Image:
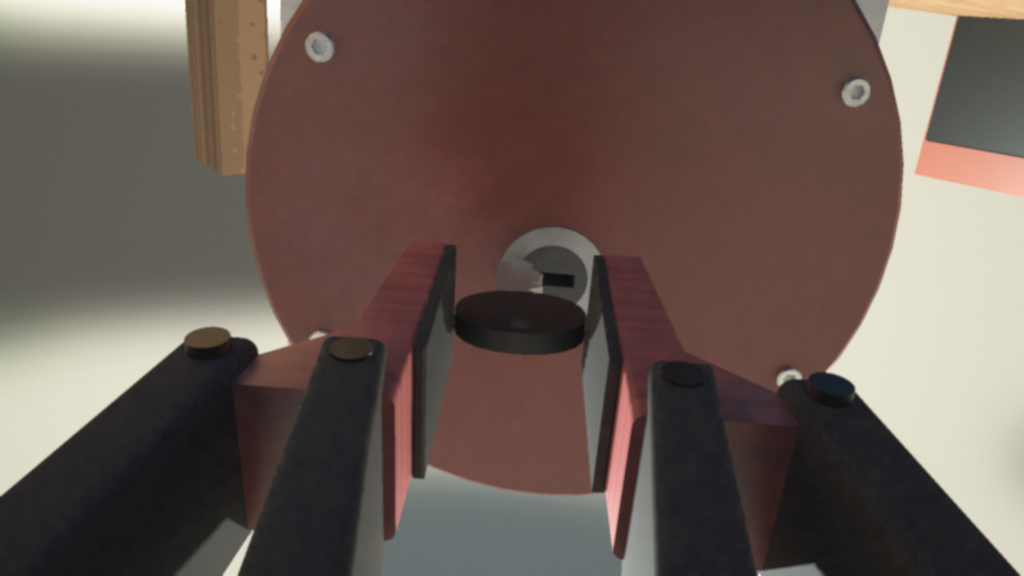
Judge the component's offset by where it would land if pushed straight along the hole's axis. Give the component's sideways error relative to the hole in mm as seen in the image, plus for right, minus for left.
-6.4 mm

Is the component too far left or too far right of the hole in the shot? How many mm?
Left, 6.4 mm

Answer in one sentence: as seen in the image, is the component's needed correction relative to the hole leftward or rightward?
Its needed correction is rightward.

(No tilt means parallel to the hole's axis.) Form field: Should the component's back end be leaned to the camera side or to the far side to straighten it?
The back end should be leaned 4° to the far side.

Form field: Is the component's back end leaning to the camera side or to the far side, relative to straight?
The back end leans 4° to the camera side.

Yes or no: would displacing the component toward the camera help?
No
